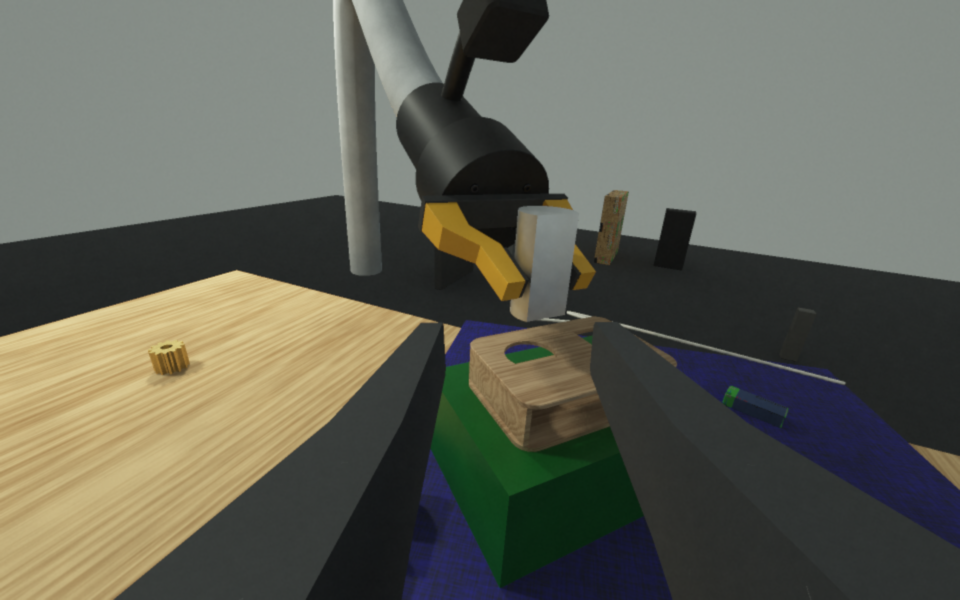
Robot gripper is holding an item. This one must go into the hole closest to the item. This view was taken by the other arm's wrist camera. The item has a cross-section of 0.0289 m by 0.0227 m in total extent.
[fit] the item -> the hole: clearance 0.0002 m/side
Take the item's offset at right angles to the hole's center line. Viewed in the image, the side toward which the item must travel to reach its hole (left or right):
Left

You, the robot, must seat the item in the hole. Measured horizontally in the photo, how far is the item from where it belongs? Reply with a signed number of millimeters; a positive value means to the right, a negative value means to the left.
+1.2 mm
